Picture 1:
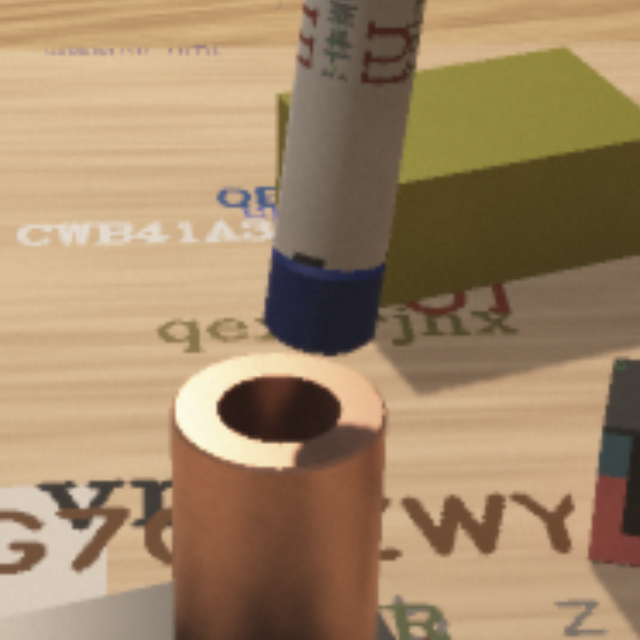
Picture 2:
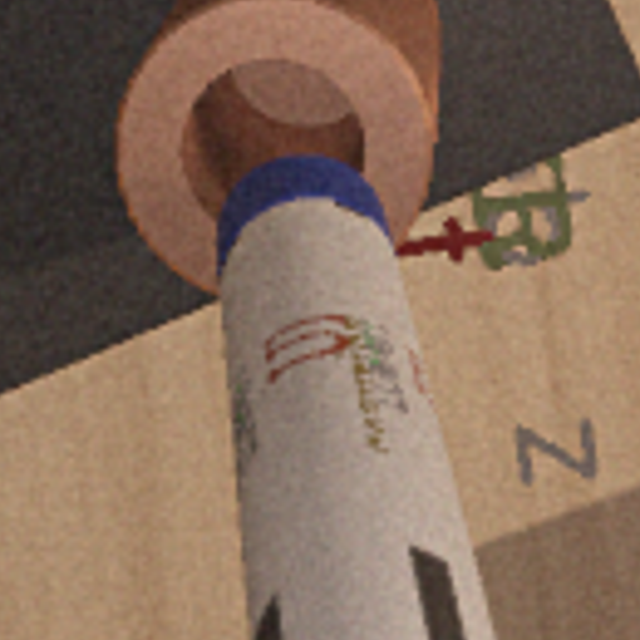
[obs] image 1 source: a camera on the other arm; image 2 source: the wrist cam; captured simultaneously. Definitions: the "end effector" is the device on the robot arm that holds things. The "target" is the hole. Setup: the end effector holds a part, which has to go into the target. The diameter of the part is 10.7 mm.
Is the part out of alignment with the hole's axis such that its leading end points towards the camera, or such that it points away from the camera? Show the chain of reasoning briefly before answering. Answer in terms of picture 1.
Leading end at [317, 335]
20 mm back along its center line: [345, 135]
If it were straight, that would be at [323, 143]
The difference has a component of 12.2 px away from the camera
At about 4.98 px/mm, that's 12.2 / 4.98 = 2.4 mm
Its back end leans asin(2.4 / 20) = 7° that way, so its leading end points towards the camera
Answer: Towards
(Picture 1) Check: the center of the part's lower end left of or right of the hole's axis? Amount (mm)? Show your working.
Leading end at [317, 335], hole at [279, 408]
Gap along the axis ≈ 6.9 mm
Pushed straight in, it lands at [316, 397]
Its miss has a component of 36.7 px right
Scale that way ≈ 10.43 px/mm
Offset = 36.7 / 10.43 = 3.5 mm
Answer: Right, 3.5 mm
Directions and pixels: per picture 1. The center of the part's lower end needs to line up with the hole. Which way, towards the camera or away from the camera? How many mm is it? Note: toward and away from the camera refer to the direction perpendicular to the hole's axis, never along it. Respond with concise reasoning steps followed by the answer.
Picture 1: leading end at [317, 335], hole at [279, 408]
Picture 2: leading end at [300, 230], hole at [273, 150]
Let g be the gap along the axis, d the offset away from picture 1's camera, and s the offset to the right in picture 1
s ≈ 3.5 mm
In picture 1 it looks 6.9 mm out along the axis: 0.84 g + 0.55 d - 0.01 s = 6.9
In picture 2 it looks 3.2 mm across the axis (right is positive): 0.94 d + 0.35 s = 3.2
Solving: g = 6.9 mm, d = 2.1 mm
Answer: Towards, 2.1 mm
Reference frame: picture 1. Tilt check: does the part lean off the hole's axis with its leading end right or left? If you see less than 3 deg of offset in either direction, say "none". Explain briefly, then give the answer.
Leading end at [317, 335]
20 mm back along its center line: [345, 135]
If it were straight, that would be at [323, 143]
The difference has a component of 22.9 px right
At about 11.09 px/mm, that's 22.9 / 11.09 = 2.1 mm
Its back end leans asin(2.1 / 20) = 6° that way, so its leading end points left
Answer: Left
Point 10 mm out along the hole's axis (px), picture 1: [280, 317]
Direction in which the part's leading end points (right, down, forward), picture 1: [-0.14, 0.89, 0.44]
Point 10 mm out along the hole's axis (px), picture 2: [260, 188]
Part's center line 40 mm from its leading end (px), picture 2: [351, 528]
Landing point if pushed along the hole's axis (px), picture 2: [307, 202]
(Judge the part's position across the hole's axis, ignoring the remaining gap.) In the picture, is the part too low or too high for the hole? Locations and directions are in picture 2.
It's too low in the picture.
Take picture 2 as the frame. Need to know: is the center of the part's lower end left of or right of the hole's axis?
Right
